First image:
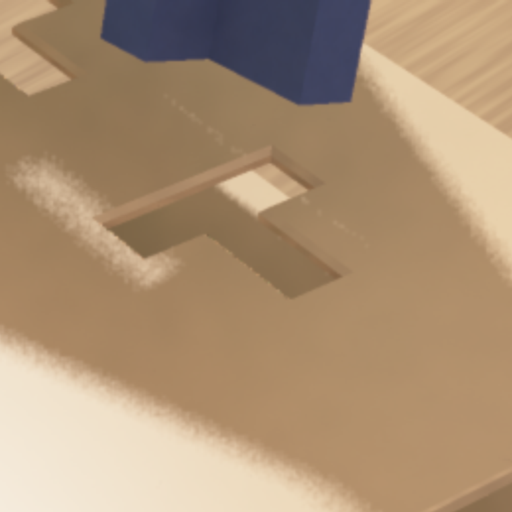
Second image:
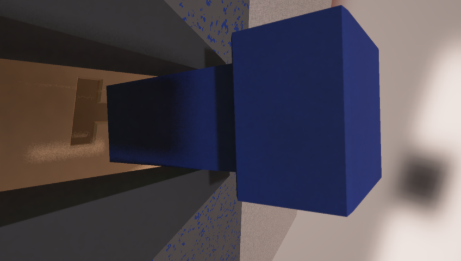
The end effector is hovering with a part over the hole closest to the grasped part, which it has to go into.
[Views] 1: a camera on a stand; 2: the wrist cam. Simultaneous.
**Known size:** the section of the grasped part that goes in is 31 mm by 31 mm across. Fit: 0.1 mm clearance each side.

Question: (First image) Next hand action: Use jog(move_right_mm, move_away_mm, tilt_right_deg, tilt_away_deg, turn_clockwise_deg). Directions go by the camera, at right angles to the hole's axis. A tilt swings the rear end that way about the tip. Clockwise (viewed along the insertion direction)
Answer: jog(0.1, -2.4, -9, -15, 0)
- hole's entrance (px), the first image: x=250, y=231
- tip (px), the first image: x=254, y=68
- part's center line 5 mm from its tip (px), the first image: x=260, y=32
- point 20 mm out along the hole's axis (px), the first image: x=253, y=112
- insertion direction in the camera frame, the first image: [0.02, 0.74, 0.67]
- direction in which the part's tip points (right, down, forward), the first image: [-0.15, 0.88, 0.46]
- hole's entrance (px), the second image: x=105, y=113
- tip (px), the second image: x=139, y=123
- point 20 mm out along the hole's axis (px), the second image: x=133, y=123
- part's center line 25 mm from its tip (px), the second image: x=179, y=121
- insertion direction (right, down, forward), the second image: [-0.86, -0.26, 0.45]
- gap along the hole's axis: 0.0255 m
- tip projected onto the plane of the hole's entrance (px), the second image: x=102, y=110
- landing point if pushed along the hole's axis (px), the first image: x=250, y=222
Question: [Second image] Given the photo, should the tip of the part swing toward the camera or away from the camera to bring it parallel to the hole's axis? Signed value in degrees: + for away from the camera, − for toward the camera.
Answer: -11
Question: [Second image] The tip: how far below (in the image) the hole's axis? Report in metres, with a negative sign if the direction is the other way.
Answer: -0.0008
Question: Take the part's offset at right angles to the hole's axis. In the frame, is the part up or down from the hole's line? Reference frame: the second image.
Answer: It's up from the line in the frame.
